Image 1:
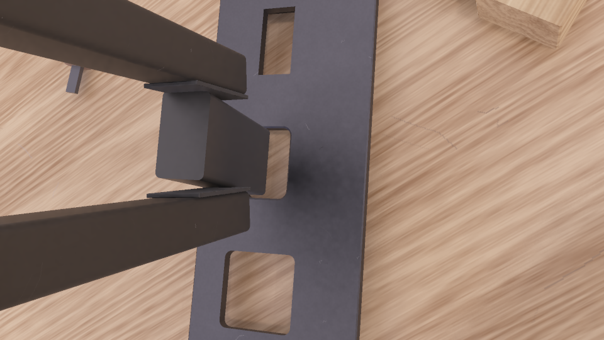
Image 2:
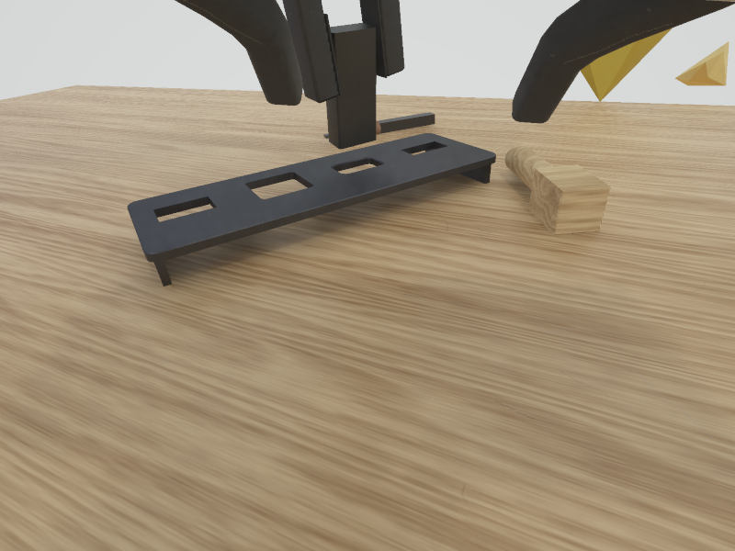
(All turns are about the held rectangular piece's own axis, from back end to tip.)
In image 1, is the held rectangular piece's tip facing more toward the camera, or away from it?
away
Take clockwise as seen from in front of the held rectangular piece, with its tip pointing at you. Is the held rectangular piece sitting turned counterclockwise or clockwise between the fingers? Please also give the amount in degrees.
counterclockwise, 3.8°
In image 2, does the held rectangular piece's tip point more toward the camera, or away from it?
away
